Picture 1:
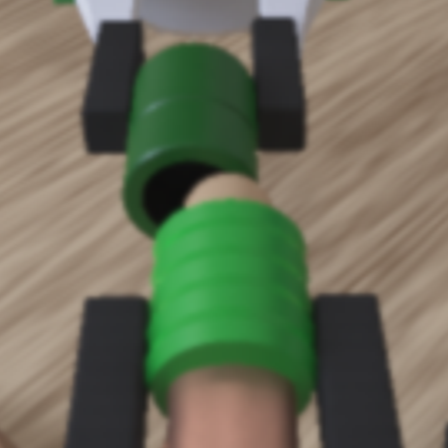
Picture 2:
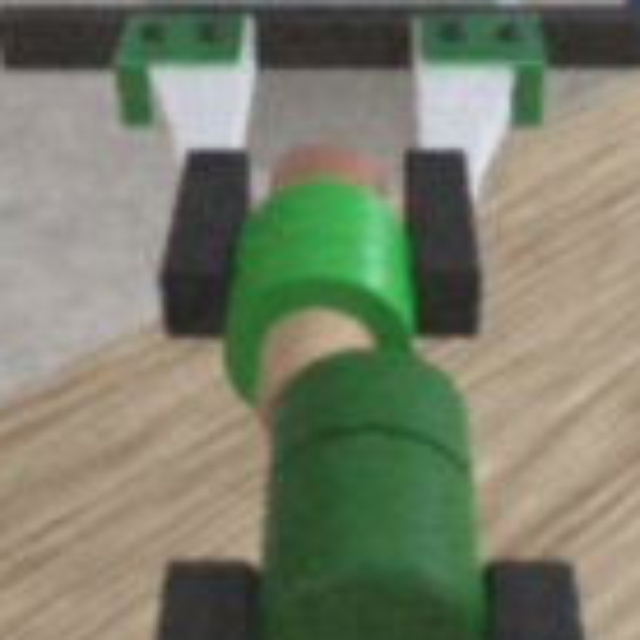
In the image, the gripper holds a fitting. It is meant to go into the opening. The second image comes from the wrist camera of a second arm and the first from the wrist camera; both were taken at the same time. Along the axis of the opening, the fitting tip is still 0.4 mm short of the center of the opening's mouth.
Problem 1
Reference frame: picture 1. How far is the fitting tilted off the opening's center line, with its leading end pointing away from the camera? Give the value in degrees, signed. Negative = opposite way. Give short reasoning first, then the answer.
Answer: If it were straight, the fitting would be seen about 39° from end-on
It's seen about 42° from end-on
Its back end leans 42 - 39 = 3° away from the camera, so its leading end points toward the camera
Answer: -3
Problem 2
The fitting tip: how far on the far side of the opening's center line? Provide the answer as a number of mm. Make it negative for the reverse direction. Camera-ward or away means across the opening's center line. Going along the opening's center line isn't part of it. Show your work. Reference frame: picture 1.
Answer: Picture 1: leading end at (229, 202), opening at (190, 200)
Picture 2: leading end at (315, 418), opening at (369, 420)
Let g be the gap along the axis, d the offset away from picture 1's camera, and s the offset to the right in picture 1
s ≈ 5.2 mm
In picture 1 it looks 0.1 mm out along the axis: 0.63 g + 0.78 d - 0.02 s = 0.1
In picture 2 it looks 0.2 mm out along the axis: 0.67 g - 0.74 d - 0.03 s = 0.2
Solving: g = 0.4 mm, d = -0.1 mm
Answer: -0.1
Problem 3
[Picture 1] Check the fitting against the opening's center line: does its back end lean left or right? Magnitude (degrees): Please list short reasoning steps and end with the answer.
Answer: Leading end at (229, 202)
30 mm back along its center line: (231, 383)
If it were straight, that would be at (230, 373)
The difference has a component of 1.3 px right
At about 9.05 px/mm, that's 1.3 / 9.05 = 0.1 mm
Its back end leans asin(0.1 / 30) = 0° that way
Answer: 0°
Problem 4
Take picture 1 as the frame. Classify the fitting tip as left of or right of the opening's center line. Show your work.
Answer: Leading end at (229, 202), opening at (190, 200)
Gap along the axis ≈ 0.4 mm
Pushed straight in, it lands at (229, 200)
Its miss has a component of 38.4 px right
Scale that way ≈ 7.41 px/mm
Offset = 38.4 / 7.41 = 5.2 mm
Answer: Right
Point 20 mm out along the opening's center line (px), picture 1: (186, 305)
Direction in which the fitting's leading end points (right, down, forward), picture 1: [0.01, -0.66, 0.75]
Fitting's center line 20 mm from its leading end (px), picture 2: (321, 302)
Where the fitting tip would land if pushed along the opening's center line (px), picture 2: (315, 421)
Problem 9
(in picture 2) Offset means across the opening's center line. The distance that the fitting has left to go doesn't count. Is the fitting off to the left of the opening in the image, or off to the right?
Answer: It's off to the left.
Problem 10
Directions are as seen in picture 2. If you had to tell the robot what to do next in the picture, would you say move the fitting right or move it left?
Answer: I'd say move it right.
